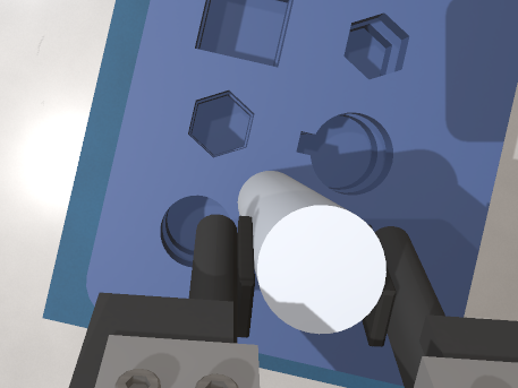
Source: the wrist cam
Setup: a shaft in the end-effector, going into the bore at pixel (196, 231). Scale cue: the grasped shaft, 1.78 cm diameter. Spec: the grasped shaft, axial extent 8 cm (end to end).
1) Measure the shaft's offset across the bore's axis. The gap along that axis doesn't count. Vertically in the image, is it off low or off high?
High

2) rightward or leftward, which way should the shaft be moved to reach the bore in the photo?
leftward

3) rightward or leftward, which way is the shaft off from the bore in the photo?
rightward
